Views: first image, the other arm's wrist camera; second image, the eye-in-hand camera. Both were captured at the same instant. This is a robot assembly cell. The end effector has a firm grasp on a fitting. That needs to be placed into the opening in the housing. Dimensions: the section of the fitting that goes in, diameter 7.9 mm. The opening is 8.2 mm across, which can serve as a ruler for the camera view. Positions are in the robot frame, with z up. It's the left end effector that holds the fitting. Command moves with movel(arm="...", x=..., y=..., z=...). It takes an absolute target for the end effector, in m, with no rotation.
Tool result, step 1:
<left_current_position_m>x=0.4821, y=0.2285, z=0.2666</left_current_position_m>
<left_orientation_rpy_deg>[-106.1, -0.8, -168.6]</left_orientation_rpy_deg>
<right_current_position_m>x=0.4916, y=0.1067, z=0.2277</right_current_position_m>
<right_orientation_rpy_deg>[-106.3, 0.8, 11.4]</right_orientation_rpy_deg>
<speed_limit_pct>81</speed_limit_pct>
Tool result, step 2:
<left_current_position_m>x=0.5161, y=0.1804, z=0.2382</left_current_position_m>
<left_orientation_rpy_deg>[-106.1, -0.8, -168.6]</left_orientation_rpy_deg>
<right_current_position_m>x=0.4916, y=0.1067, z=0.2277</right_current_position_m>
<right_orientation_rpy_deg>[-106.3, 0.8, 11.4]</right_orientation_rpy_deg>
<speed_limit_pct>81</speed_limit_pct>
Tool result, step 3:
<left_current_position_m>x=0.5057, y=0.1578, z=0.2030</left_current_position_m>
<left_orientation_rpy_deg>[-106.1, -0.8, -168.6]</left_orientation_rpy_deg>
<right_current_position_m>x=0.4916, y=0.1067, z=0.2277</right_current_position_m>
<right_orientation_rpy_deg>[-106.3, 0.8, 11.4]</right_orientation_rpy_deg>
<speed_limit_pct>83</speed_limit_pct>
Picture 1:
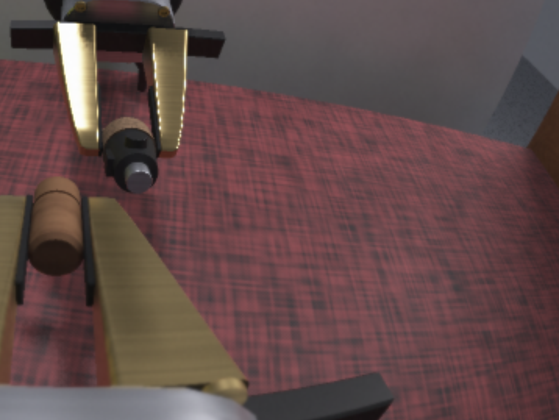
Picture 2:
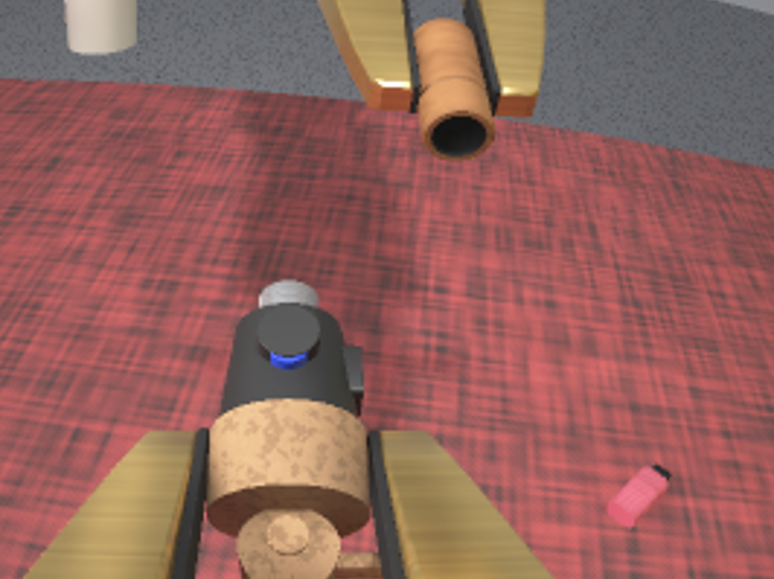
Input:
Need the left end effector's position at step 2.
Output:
x=0.5161, y=0.1804, z=0.2382
